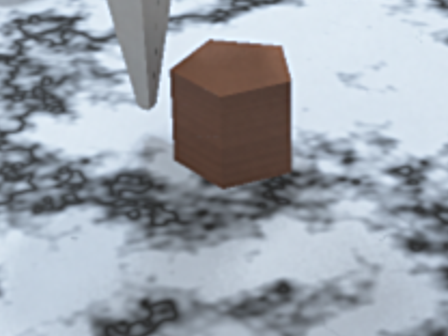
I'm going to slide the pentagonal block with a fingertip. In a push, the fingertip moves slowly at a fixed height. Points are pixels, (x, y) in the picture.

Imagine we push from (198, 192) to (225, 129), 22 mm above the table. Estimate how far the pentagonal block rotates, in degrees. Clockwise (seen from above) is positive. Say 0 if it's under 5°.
0
